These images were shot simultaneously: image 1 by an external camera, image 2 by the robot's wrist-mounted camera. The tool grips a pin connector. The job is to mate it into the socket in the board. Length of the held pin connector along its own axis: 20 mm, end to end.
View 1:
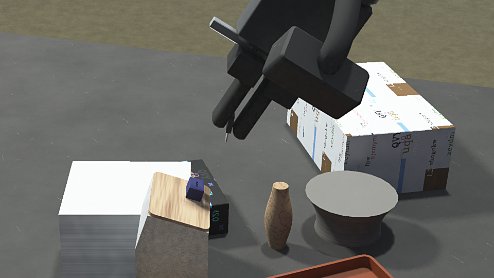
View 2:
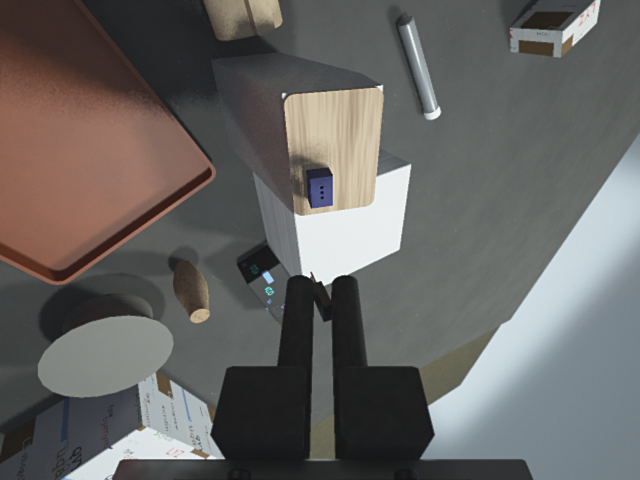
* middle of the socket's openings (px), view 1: [197, 184]
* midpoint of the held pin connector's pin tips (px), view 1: [226, 139]
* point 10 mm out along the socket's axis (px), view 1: [201, 171]
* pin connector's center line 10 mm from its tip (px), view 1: [229, 126]
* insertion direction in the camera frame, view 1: [-0.34, 0.85, 0.41]
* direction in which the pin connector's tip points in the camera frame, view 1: [-0.22, 0.88, 0.42]
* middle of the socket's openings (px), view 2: [321, 192]
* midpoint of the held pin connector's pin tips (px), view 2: [311, 276]
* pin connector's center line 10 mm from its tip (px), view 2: [319, 294]
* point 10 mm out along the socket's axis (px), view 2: [327, 204]
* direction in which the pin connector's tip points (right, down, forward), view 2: [-0.34, -0.57, 0.75]
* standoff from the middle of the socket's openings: 26.8 mm
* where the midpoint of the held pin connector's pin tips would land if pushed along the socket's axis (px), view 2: [300, 236]
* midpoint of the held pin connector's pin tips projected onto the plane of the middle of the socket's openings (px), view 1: [213, 172]
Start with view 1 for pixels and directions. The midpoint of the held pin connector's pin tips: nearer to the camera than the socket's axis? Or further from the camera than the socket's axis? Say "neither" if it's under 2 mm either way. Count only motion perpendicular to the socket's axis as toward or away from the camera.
further
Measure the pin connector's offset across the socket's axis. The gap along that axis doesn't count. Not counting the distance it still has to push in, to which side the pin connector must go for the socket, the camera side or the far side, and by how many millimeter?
To the camera side, 23.5 mm.
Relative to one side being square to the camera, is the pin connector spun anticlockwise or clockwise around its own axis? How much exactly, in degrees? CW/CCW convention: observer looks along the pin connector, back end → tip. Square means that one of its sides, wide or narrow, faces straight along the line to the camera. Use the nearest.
Can't tell exactly from this view: probably between 25 deg clockwise and 27 deg anticlockwise. I'd look again from closer, or from another side.
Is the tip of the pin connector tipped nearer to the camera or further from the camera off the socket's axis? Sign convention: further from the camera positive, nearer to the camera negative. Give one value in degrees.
+1
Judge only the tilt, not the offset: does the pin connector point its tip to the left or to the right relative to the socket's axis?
right
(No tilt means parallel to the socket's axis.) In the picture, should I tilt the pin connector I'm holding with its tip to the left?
Yes
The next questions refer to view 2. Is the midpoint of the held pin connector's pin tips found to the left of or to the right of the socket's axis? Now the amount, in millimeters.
15.9 mm left
